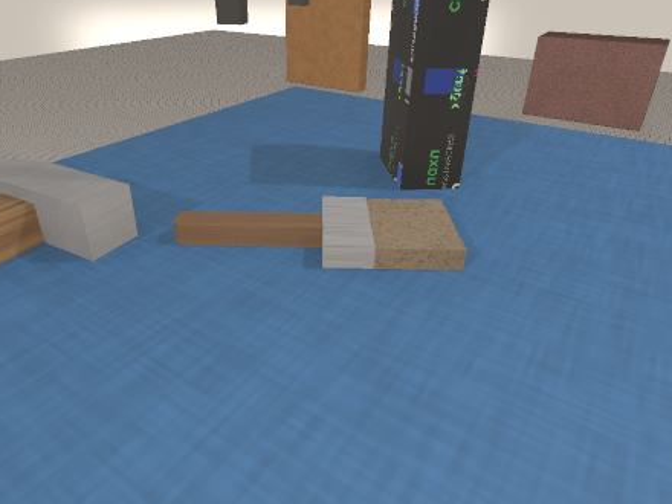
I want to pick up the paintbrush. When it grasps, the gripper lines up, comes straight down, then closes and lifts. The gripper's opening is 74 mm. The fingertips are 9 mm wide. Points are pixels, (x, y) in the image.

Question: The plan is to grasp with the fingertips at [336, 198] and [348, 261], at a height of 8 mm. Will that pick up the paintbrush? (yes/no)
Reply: yes
